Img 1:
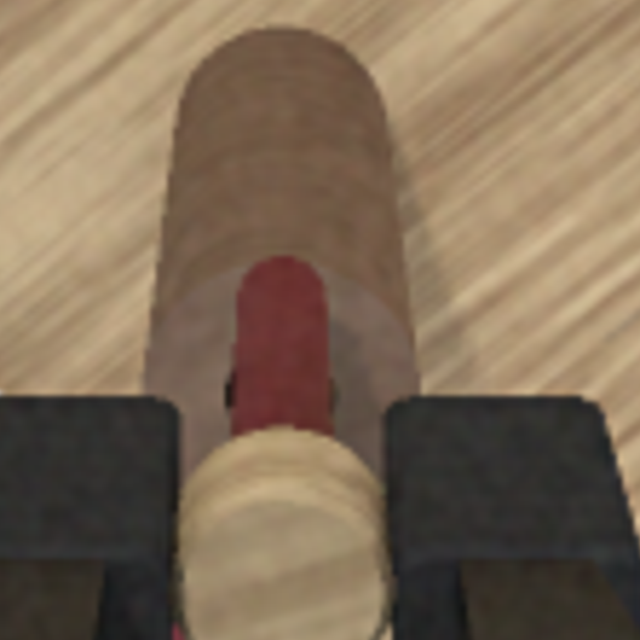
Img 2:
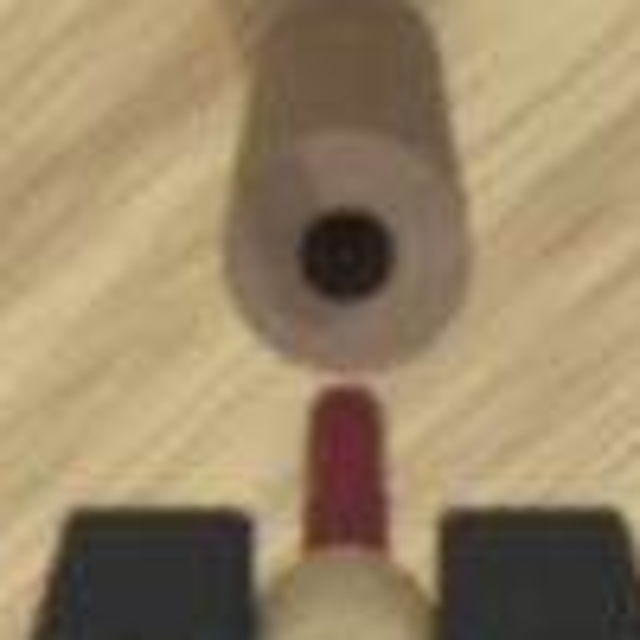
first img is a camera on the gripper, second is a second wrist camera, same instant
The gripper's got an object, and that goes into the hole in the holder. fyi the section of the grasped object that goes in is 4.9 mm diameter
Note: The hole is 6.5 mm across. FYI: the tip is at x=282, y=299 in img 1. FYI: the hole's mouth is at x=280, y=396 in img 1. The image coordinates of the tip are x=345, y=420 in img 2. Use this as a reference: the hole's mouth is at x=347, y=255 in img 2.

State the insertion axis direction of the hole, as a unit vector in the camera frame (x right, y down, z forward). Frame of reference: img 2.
[0.00, -0.26, 0.96]

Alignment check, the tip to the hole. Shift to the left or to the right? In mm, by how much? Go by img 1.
0 mm

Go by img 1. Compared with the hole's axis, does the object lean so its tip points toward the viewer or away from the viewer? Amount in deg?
0°

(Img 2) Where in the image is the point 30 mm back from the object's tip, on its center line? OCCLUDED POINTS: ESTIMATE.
x=345, y=613

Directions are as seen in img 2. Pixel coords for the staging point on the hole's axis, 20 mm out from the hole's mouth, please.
x=347, y=348

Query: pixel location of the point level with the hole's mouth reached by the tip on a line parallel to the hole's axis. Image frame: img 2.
x=346, y=381

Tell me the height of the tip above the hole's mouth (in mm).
8 mm

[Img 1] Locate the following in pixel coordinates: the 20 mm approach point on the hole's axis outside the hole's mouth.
x=280, y=531

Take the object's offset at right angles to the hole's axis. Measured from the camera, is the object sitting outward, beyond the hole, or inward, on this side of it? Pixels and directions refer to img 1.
Inward

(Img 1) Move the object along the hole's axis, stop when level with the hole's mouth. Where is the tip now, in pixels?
x=282, y=255

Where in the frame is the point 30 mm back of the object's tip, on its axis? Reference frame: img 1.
x=282, y=506
